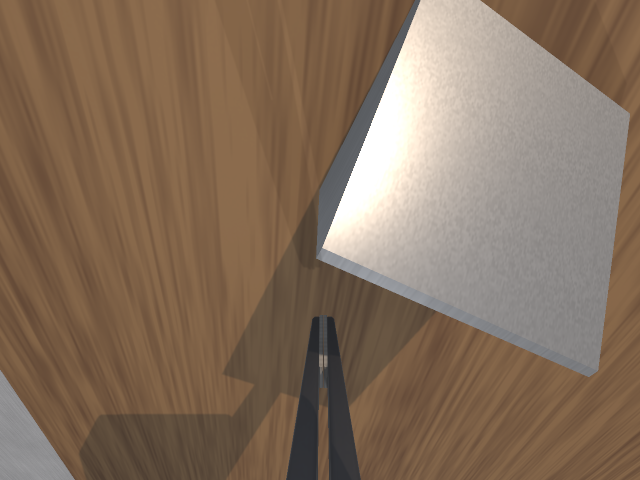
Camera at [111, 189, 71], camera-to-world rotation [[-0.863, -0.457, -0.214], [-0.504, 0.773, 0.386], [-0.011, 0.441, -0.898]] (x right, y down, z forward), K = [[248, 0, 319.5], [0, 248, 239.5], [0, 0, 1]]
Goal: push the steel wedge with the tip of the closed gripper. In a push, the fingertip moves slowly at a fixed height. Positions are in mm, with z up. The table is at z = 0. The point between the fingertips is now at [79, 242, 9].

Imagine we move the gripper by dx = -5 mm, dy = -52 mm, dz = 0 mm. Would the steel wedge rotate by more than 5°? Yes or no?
No
